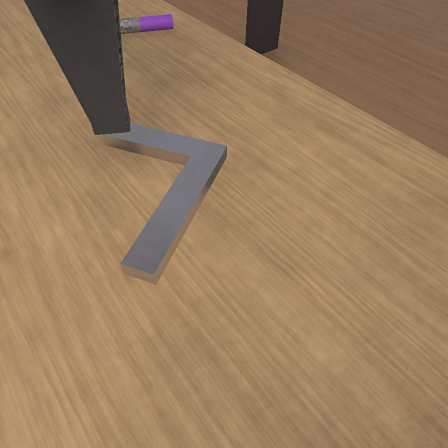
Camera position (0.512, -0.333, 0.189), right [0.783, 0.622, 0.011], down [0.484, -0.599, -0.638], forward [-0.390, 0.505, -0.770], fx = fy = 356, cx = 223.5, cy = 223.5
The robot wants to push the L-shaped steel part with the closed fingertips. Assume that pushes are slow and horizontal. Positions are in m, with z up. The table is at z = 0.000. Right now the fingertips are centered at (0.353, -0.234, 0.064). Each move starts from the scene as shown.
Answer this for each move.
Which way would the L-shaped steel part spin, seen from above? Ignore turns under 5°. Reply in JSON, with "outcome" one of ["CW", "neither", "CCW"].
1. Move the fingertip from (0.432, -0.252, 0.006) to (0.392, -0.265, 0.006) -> {"outcome": "CW"}
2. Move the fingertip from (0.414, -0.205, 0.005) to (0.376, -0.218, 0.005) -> {"outcome": "CW"}
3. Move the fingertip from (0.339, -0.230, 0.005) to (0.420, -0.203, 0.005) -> {"outcome": "CCW"}
